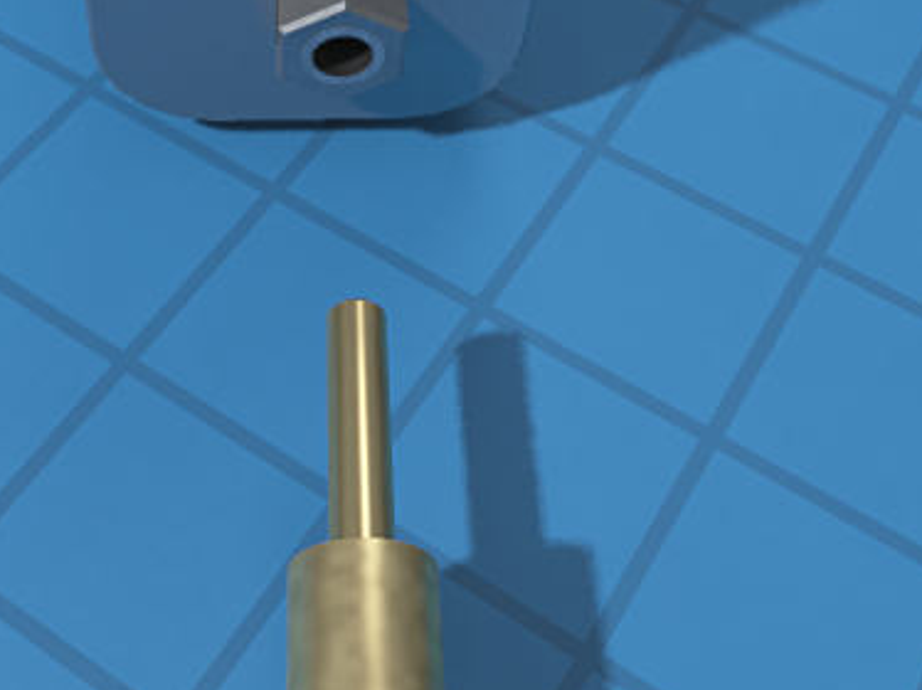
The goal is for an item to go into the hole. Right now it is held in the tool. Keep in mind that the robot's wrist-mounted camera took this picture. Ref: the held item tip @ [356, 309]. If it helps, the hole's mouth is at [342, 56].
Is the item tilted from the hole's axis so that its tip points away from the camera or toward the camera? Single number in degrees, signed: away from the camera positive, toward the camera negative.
0
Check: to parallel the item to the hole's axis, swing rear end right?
yes
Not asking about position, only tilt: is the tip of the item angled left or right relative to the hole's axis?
right
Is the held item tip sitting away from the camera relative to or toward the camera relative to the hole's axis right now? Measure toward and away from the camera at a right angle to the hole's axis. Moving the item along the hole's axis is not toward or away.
away
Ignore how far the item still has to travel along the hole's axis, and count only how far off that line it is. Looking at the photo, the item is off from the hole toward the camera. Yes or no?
No
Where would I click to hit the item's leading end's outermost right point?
[377, 308]
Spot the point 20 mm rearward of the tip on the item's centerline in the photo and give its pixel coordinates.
[363, 603]
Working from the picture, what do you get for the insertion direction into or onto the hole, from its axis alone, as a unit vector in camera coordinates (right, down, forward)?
[-0.04, -0.77, 0.63]
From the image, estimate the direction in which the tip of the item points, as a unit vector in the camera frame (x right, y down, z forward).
[0.00, -0.77, 0.64]
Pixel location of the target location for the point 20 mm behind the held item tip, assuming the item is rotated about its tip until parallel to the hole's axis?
[375, 603]
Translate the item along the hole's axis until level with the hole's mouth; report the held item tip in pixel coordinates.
[340, 77]
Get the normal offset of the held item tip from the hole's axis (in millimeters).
2.3 mm
